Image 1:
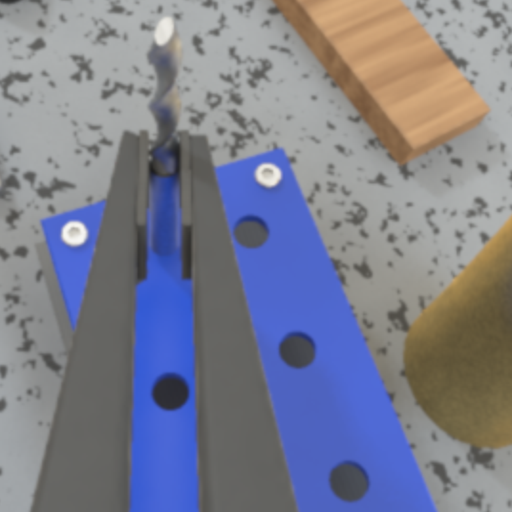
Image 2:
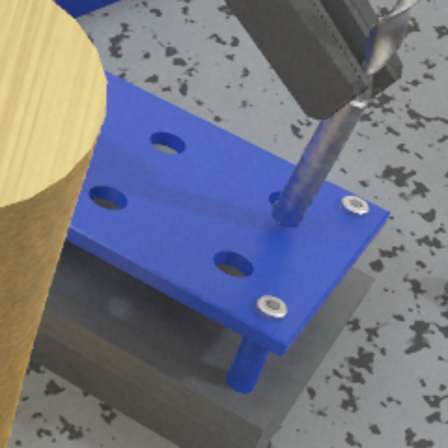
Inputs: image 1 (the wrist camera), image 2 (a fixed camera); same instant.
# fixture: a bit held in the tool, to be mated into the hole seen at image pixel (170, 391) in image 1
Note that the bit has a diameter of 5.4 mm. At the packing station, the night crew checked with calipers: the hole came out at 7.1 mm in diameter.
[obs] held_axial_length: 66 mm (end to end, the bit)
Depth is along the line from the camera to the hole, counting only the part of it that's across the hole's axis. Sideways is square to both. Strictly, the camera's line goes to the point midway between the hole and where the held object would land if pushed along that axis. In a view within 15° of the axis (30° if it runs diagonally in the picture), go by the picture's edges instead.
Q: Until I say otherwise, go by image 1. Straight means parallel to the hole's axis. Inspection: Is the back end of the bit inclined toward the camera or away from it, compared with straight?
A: The back end is inclined 6° away from the camera.
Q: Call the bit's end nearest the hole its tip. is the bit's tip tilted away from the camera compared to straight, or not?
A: no
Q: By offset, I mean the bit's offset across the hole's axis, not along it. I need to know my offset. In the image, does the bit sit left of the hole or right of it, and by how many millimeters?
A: Left of it, 1 mm
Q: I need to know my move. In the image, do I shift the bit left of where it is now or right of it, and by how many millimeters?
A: Right of it, 1 mm
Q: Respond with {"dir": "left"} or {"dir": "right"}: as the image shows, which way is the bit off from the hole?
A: {"dir": "left"}
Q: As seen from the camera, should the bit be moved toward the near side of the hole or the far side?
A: near
